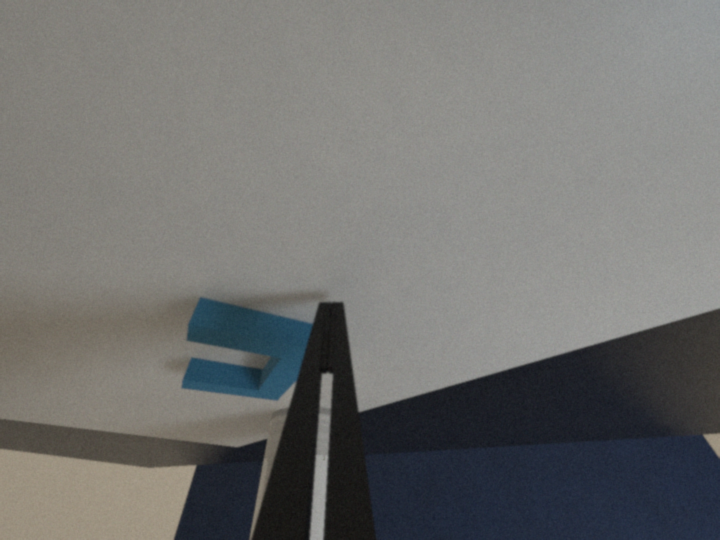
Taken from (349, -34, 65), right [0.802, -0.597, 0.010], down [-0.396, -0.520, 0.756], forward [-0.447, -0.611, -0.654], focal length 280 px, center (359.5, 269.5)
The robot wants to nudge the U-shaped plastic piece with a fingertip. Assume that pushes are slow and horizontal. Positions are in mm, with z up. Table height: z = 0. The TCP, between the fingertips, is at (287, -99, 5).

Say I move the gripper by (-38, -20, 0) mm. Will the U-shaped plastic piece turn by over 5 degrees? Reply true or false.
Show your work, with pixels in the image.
The push goes from (331, 304) to (298, 349).
In the image, it goes mostly down.
The center of mass is at (259, 362).
The push's line passes right of the center of mass.
Pushing down, right of the center of mass, turns it clockwise.
Answer: true
